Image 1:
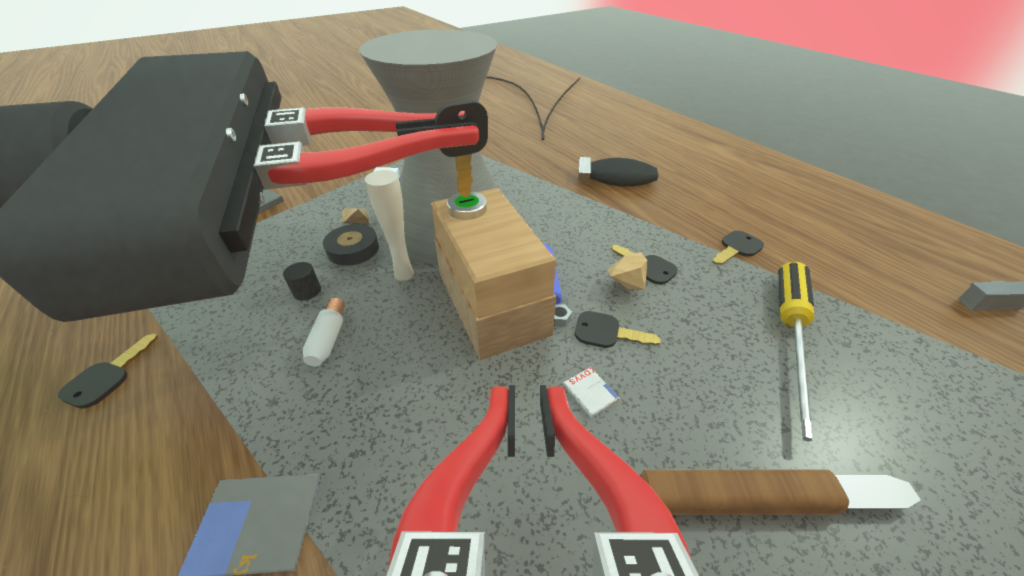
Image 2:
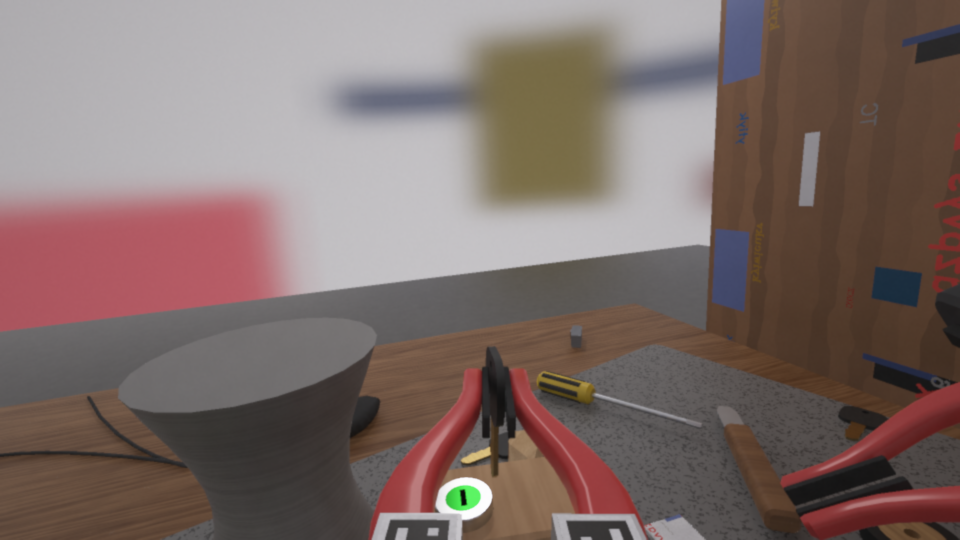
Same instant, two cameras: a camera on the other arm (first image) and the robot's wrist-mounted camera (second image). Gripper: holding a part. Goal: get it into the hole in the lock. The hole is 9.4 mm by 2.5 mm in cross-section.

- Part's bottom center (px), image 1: [466, 195]
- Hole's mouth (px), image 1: [466, 200]
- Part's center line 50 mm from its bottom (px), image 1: [460, 105]
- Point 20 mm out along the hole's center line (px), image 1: [463, 169]
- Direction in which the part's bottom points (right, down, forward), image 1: [-0.03, 0.70, 0.72]
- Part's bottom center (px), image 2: [493, 475]
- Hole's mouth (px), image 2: [463, 497]
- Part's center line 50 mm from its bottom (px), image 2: [494, 355]
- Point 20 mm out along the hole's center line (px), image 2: [459, 453]
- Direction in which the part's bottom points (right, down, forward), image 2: [0.00, 0.98, 0.18]
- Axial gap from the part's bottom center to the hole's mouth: 11.0 mm
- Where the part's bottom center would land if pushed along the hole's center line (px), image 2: [495, 499]
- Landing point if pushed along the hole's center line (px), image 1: [467, 212]
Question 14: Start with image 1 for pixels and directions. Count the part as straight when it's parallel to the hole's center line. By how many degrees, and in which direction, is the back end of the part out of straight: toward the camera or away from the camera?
3°, toward the camera
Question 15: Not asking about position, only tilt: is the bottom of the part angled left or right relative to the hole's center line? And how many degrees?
Left, 2 degrees
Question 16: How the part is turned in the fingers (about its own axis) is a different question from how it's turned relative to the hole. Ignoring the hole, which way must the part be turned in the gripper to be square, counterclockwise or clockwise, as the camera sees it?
It must be turned clockwise in the gripper.
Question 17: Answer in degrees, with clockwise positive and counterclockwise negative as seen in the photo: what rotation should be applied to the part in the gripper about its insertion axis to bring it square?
+8°
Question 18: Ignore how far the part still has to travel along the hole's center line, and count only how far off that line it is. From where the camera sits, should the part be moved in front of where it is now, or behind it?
behind
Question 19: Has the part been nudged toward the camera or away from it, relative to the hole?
Toward it
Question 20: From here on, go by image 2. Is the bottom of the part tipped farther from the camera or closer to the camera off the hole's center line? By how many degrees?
Closer, 1 degree
